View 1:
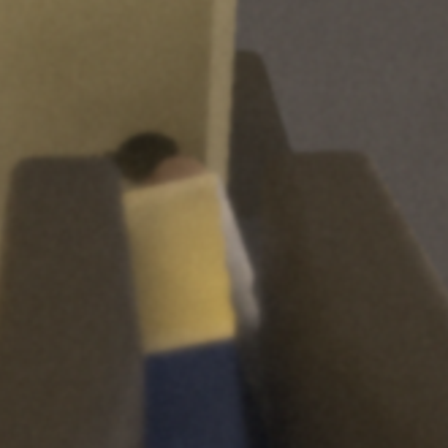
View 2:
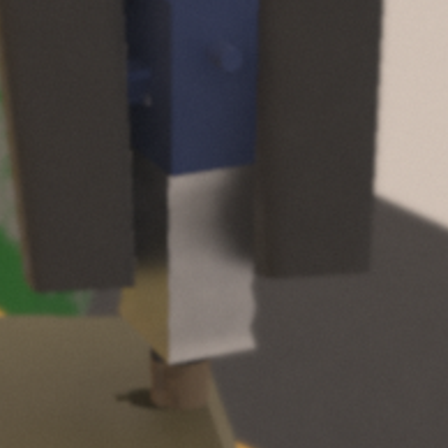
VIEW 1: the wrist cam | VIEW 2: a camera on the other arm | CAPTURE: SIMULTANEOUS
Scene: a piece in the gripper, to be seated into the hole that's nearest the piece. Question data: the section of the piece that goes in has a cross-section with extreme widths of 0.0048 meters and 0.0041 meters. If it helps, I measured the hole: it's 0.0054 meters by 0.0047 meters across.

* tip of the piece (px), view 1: (179, 175)
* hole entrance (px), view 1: (147, 159)
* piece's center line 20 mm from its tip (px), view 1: (200, 381)
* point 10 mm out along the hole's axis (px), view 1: (166, 248)
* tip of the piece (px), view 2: (184, 399)
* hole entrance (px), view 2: (153, 398)
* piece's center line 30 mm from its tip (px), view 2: (185, 43)
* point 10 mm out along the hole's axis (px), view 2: (161, 282)
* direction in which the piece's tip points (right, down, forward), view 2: [0.10, 0.88, 0.47]
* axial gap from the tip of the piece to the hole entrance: 0.4 mm
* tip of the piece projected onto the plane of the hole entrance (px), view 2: (184, 404)
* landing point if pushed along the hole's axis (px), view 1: (179, 171)
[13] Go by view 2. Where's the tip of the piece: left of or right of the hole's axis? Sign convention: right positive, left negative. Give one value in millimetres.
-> 2.5
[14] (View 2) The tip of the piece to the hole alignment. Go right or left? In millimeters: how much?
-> left, 2.5 mm
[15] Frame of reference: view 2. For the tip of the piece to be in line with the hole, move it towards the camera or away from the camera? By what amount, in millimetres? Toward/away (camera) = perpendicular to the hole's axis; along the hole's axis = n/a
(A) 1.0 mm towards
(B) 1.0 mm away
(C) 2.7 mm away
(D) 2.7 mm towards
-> B
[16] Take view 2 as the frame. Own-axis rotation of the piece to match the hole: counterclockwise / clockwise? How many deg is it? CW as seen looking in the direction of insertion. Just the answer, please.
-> clockwise, 16.3°
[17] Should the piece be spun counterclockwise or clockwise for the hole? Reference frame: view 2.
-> Clockwise
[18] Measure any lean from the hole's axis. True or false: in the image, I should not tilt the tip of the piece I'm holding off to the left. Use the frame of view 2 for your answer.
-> False
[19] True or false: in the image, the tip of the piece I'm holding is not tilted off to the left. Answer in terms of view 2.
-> True
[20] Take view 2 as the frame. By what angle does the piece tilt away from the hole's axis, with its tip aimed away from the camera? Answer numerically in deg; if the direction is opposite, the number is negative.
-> 5.2
